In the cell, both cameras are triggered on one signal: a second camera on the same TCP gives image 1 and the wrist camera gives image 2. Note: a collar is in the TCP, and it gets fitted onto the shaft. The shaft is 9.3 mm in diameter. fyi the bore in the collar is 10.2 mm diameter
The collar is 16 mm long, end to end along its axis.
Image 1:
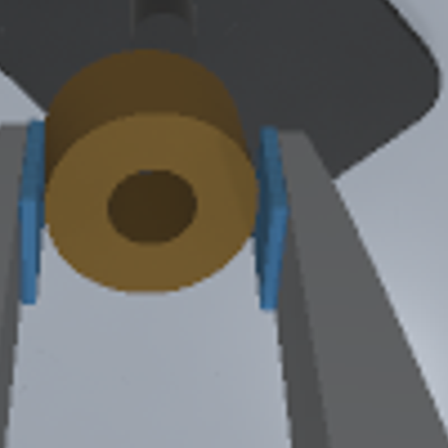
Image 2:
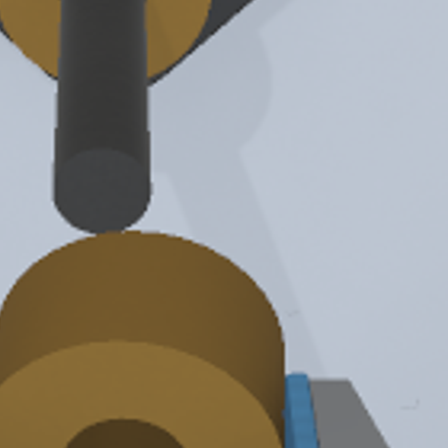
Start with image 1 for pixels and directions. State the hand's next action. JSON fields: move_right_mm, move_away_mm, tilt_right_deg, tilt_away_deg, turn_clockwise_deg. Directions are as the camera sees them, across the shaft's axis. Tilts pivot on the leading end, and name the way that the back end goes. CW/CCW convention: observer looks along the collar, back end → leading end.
{"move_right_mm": 3.2, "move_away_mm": 0.2, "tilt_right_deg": -4, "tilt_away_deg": 0, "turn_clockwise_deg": 0}
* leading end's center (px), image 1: x=141, y=138
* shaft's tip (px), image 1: x=163, y=43
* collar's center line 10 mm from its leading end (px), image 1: x=148, y=181
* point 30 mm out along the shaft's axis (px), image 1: x=168, y=154
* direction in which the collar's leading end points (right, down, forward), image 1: [-0.07, -0.53, 0.85]
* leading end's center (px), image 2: x=138, y=353
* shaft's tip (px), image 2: x=101, y=192
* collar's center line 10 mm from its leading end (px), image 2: x=130, y=426
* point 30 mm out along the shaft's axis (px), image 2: x=100, y=380
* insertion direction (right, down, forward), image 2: [0.00, -0.62, 0.78]
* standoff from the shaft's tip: 2.63 cm
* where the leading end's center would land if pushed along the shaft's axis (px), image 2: x=135, y=191
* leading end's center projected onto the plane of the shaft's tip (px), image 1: x=140, y=43

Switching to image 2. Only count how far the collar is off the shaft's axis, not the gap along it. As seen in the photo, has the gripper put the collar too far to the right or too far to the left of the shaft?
It has put it too far to the right.

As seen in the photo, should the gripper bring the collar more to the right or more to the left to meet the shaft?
It should bring it more to the left.
